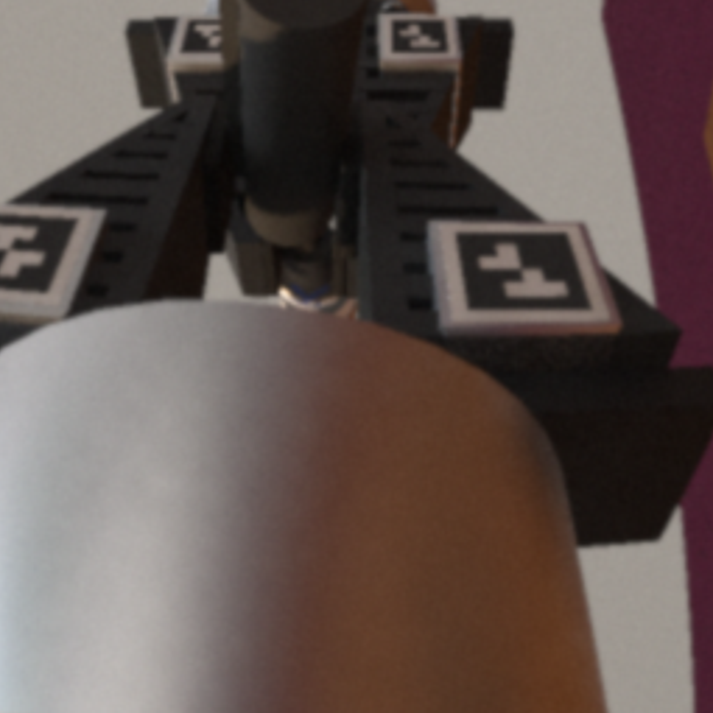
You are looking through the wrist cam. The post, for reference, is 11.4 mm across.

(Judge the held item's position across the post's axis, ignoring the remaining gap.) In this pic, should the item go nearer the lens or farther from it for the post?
Farther
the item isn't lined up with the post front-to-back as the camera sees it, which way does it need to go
back, away from the camera
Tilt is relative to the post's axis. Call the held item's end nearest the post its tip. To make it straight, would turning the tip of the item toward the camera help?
No
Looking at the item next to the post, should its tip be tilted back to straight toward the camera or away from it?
Its tip should be tilted back away from the camera.
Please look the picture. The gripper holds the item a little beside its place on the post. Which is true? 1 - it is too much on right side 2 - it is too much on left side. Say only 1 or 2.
2
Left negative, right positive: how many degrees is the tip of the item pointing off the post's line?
-7°
